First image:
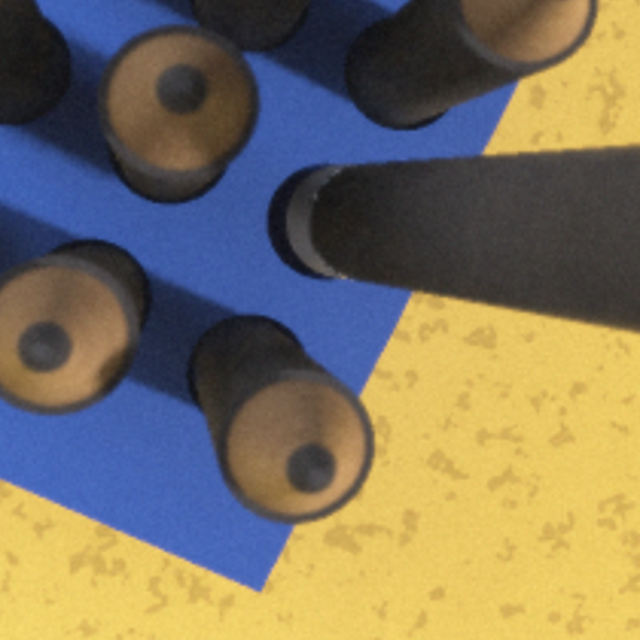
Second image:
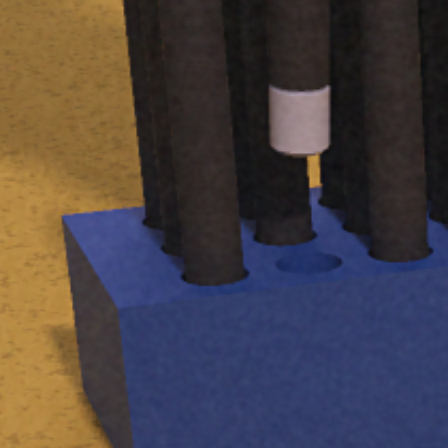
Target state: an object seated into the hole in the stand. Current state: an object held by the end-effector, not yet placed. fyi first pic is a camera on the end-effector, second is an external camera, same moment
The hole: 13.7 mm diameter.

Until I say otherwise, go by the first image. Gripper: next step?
Swing the object's rear end 6.3° to the left, pivoting on its leading end. Then guide it straight in.
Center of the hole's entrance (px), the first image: (326, 221)
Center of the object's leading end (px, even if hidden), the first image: (341, 221)
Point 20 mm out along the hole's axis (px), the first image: (342, 220)
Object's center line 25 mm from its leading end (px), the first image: (395, 224)
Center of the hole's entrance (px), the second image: (309, 263)
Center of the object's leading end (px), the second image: (299, 147)
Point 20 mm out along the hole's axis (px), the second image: (302, 168)
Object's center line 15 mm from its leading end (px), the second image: (298, 75)
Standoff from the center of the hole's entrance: 24.1 mm
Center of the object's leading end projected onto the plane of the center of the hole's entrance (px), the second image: (307, 262)
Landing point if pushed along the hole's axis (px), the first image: (323, 221)
